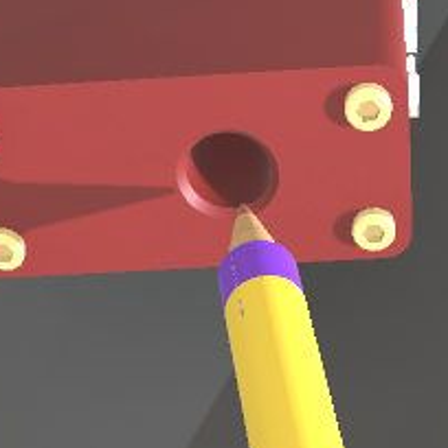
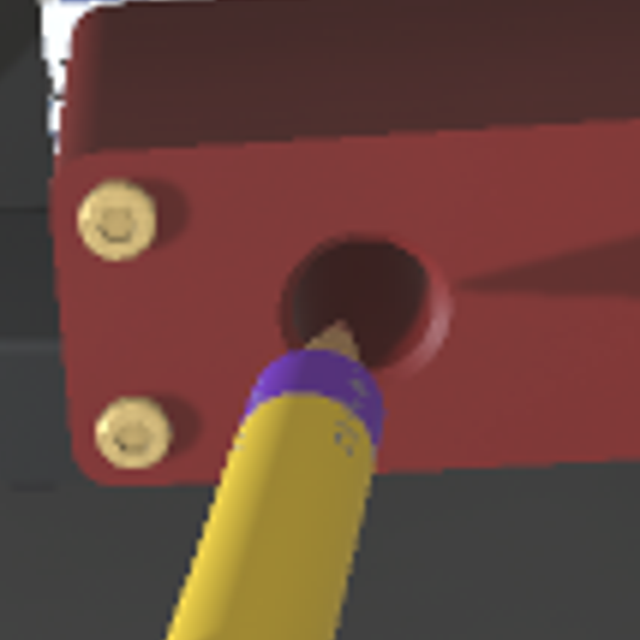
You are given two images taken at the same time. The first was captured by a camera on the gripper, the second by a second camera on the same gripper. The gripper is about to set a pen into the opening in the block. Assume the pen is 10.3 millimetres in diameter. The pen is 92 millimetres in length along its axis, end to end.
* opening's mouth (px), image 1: (227, 175)
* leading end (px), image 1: (242, 207)
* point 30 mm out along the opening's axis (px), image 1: (214, 306)
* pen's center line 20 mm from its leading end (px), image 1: (261, 291)
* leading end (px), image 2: (341, 326)
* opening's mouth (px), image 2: (364, 312)
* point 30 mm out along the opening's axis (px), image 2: (390, 467)
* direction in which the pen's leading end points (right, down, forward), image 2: [0.18, -0.57, 0.80]
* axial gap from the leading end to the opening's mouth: 0.0060 m
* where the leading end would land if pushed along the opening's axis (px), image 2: (337, 299)
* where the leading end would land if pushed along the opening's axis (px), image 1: (244, 183)
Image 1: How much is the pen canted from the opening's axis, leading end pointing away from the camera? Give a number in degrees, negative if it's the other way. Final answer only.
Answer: 2
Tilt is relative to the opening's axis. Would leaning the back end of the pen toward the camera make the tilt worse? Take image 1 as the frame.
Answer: Yes
